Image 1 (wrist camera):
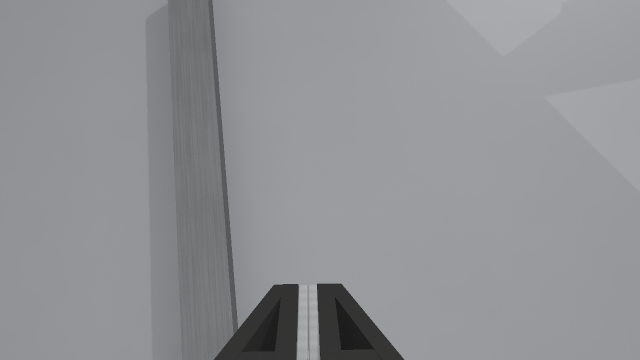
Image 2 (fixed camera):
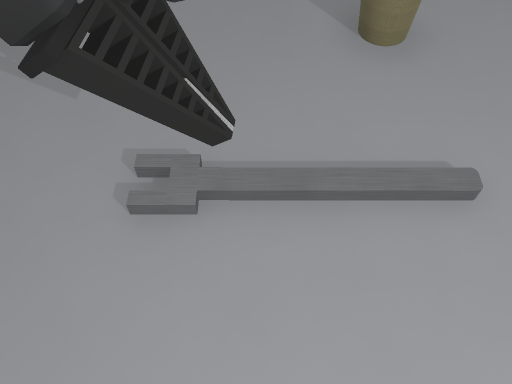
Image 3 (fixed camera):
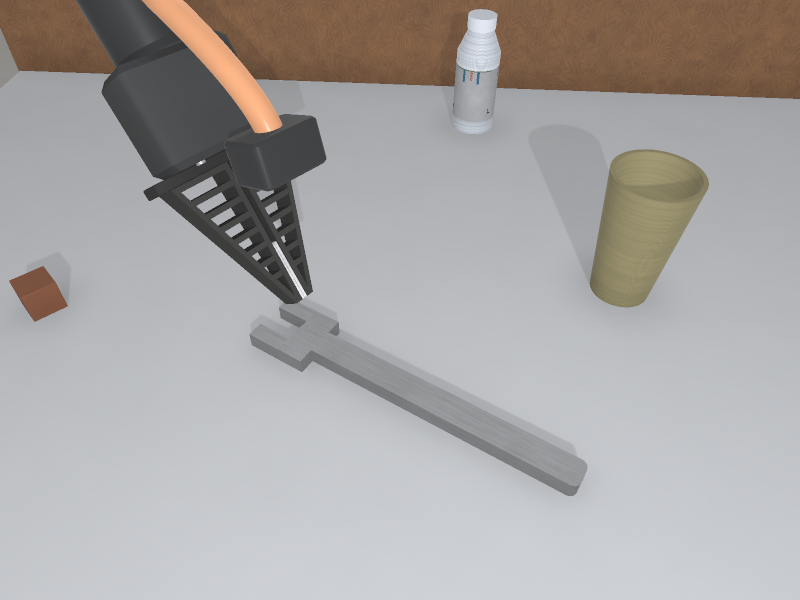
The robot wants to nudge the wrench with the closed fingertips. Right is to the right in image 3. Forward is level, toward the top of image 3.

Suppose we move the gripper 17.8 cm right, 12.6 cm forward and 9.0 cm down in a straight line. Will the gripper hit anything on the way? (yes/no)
no
